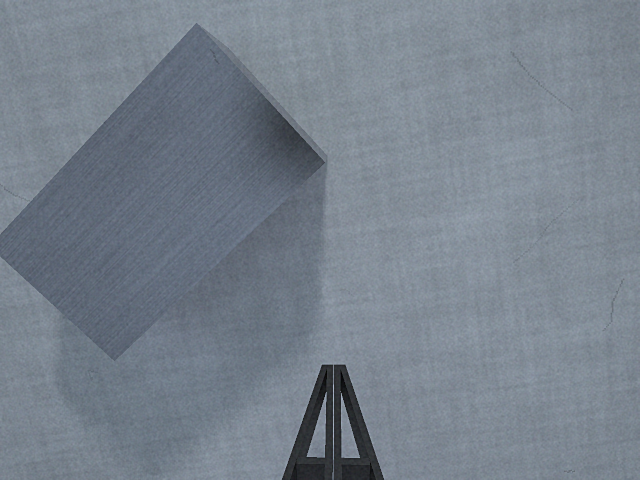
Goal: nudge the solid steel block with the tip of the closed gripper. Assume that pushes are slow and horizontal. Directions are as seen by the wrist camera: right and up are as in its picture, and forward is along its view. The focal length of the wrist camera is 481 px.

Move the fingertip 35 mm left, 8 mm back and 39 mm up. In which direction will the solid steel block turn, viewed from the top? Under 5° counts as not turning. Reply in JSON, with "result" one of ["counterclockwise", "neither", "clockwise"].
{"result": "neither"}

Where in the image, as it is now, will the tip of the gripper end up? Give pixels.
(184, 219)

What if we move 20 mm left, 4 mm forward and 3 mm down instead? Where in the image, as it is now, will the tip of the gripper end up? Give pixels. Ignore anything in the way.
(257, 382)

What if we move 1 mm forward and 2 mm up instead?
(333, 364)
